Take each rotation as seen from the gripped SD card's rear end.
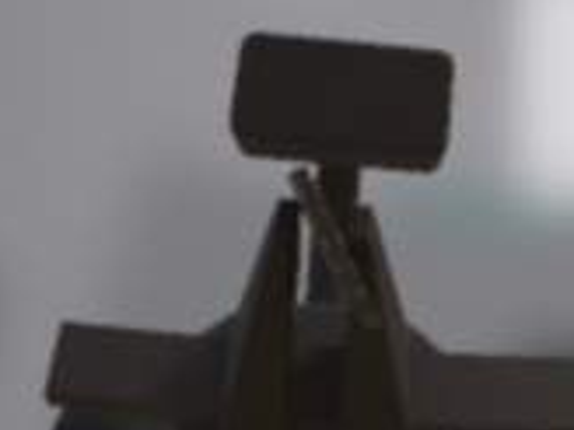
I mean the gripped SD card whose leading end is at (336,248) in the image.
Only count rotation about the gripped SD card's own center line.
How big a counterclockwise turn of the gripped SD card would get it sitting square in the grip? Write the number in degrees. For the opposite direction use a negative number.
29.4

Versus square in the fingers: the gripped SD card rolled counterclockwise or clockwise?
clockwise
